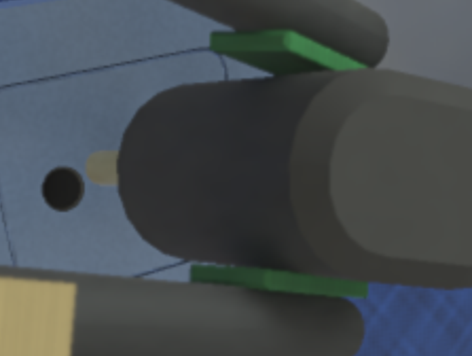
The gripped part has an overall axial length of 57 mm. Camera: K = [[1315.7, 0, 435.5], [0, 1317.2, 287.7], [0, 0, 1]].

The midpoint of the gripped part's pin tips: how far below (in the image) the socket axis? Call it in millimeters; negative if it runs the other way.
-0.3
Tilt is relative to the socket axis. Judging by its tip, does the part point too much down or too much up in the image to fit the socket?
down
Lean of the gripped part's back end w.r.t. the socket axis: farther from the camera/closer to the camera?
Closer
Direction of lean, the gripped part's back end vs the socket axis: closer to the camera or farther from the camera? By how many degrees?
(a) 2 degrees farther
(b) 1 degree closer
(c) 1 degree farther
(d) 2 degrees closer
d
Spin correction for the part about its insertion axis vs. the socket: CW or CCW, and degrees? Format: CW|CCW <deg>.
CCW 20
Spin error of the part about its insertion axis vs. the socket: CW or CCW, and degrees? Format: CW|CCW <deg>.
CW 20
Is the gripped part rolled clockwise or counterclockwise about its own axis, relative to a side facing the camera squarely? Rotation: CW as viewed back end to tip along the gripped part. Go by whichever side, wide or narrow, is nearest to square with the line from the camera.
Clockwise
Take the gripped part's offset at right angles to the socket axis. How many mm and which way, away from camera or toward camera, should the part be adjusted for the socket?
1.2 mm toward the camera.
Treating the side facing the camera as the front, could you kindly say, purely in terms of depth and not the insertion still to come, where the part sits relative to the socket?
Behind it
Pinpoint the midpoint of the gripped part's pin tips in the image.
(165, 177)
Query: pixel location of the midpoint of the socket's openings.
(127, 173)
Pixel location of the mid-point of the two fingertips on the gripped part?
(341, 185)
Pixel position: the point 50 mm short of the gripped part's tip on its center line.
(395, 182)
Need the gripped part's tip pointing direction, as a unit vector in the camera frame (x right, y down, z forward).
[-0.64, -0.07, 0.77]
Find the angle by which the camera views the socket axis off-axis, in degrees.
28 degrees
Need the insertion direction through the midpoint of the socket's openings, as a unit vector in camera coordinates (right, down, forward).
[-0.65, -0.15, 0.75]
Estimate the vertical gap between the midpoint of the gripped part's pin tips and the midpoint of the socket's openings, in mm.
8.4 mm
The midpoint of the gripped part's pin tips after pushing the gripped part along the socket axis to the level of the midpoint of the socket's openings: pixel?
(135, 172)
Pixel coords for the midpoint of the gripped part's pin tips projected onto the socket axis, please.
(156, 178)
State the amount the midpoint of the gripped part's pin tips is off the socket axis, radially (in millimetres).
1.3 mm
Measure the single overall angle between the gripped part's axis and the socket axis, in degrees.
5 degrees
